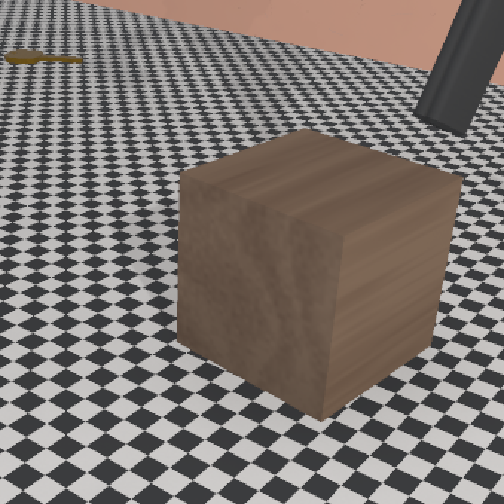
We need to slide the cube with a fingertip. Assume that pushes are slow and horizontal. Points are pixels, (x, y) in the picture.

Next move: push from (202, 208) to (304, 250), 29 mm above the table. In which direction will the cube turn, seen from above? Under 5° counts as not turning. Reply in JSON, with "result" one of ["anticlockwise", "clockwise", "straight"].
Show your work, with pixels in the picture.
In the picture, it goes mostly right.
The center of mass is at (312, 264). Projected to the push's height, it's at (311, 271).
The push's line passes above the center of mass.
Pushing right, above the center of mass, turns it clockwise.
Answer: {"result": "clockwise"}
